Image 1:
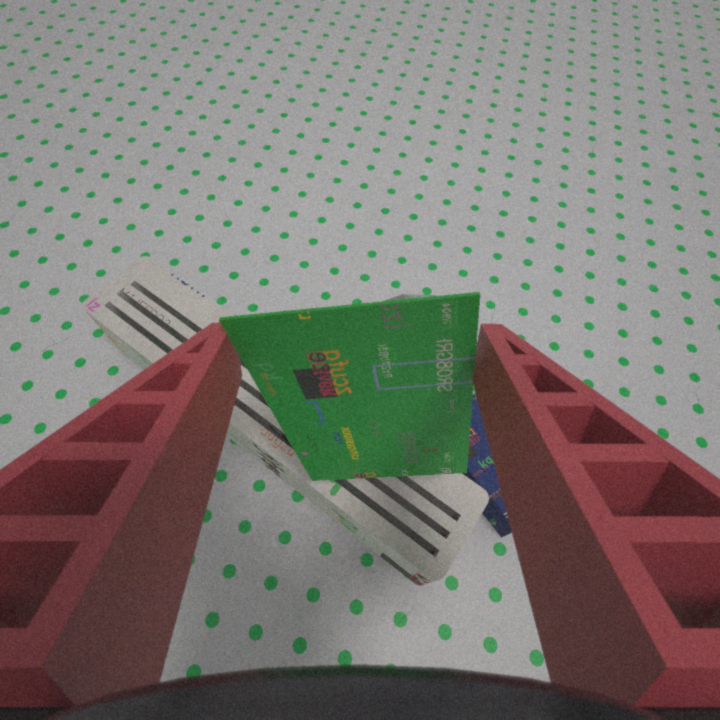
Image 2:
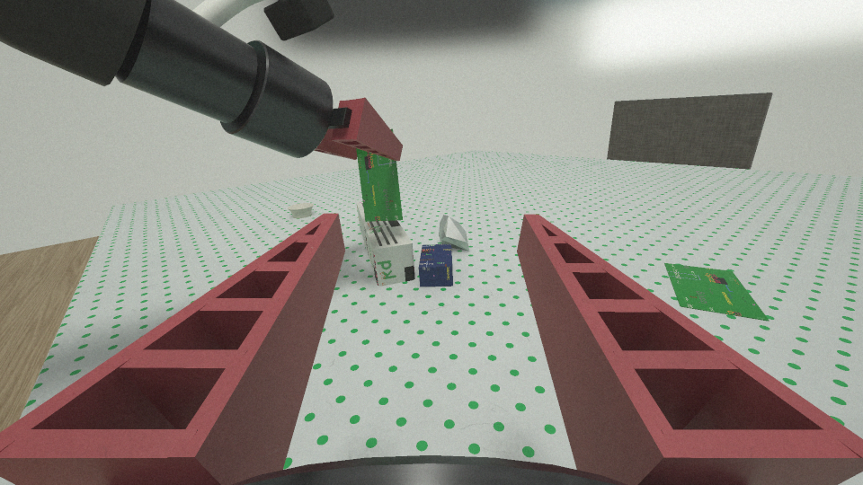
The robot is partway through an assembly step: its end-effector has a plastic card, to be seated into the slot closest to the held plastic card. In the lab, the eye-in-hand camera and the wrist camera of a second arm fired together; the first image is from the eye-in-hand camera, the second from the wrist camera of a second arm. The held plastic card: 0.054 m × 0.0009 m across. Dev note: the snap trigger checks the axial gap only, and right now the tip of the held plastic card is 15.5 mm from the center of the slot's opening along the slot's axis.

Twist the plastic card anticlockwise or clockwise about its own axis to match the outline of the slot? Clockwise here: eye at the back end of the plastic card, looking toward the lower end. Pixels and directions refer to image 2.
Clockwise
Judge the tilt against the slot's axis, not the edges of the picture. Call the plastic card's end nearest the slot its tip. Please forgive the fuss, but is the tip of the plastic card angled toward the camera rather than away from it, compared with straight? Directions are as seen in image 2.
Yes
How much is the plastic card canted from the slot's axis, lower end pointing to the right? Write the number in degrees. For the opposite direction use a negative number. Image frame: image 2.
0
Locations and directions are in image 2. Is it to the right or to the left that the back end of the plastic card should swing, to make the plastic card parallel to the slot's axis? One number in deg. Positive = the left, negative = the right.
0
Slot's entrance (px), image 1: (385, 488)
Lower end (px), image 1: (387, 476)
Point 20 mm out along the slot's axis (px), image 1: (389, 475)
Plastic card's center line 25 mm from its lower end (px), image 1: (379, 443)
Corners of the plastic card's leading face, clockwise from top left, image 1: (316, 478), (462, 471), (462, 473), (315, 481)
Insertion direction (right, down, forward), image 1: [-0.03, 0.47, 0.88]
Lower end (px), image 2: (383, 220)
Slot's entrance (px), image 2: (384, 235)
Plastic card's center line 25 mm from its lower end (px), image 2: (380, 196)
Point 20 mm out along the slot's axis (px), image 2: (382, 217)
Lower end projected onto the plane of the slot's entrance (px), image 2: (384, 235)
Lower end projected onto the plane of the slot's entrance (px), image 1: (384, 486)
